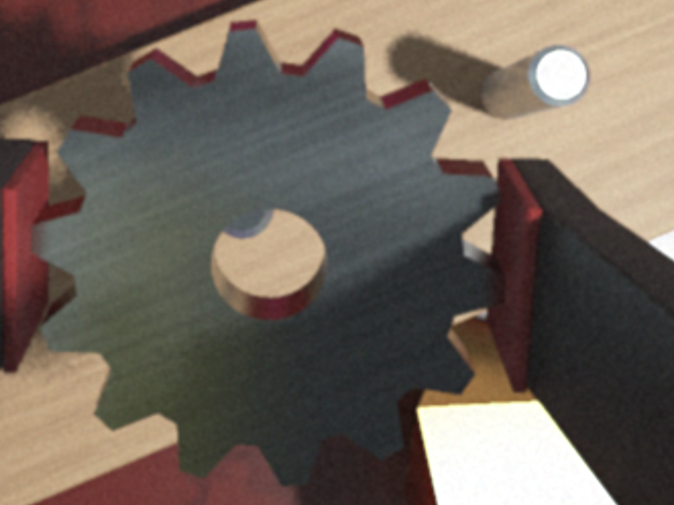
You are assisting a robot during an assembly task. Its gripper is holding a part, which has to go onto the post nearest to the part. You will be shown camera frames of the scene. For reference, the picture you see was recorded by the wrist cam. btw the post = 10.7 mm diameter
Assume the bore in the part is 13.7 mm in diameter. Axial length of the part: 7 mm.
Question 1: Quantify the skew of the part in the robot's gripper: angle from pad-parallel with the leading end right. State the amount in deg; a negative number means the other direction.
-1

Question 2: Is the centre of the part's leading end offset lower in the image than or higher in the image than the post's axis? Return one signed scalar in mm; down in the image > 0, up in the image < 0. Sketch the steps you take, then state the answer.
Leading end at (269, 244), post at (242, 207)
Gap along the axis ≈ 54.4 mm
Pushed straight on, it lands at (270, 226)
Its miss has a component of 19.4 px down in the image
Scale that way ≈ 6.0 px/mm
Offset = 19.4 / 6.0 = 3.2 mm
So: 3.2

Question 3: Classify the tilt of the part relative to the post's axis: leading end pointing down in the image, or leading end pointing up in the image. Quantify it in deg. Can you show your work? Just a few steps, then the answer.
Leading end at (269, 244)
10 mm back along its center line: (269, 274)
If it were straight, that would be at (269, 249)
The difference has a component of 25.8 px down in the image
At about 8.86 px/mm, that's 25.8 / 8.86 = 2.9 mm
Its tail end leans asin(2.9 / 10) = 17° that way, so its leading end points up in the image
So: 17° up

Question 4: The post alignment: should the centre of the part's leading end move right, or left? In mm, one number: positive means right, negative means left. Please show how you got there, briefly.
Leading end at (269, 244), post at (242, 207)
Gap along the axis ≈ 54.4 mm
Pushed straight on, it lands at (270, 226)
Its miss has a component of 27.7 px right
Scale that way ≈ 5.91 px/mm
Offset = 27.7 / 5.91 = 4.7 mm
So: -4.7
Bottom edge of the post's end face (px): (242, 230)
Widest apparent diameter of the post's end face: 47 px
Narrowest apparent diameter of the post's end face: 46 px
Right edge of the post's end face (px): (265, 207)
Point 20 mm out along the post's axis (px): (239, 210)
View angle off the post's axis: 2°
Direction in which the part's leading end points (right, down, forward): [0.00, -0.16, 0.99]
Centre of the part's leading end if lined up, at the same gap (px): (231, 217)
